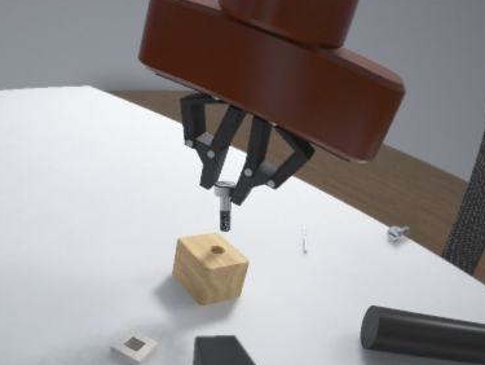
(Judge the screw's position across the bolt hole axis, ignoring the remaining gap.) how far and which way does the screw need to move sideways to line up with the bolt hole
2.6 mm left
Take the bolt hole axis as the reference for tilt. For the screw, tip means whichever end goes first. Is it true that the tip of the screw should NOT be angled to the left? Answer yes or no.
no
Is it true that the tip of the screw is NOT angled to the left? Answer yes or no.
yes
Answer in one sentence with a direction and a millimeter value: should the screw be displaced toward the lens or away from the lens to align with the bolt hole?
It should be displaced 8.3 mm toward the lens.
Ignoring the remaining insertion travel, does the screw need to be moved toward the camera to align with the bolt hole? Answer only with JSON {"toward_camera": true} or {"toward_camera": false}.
{"toward_camera": true}
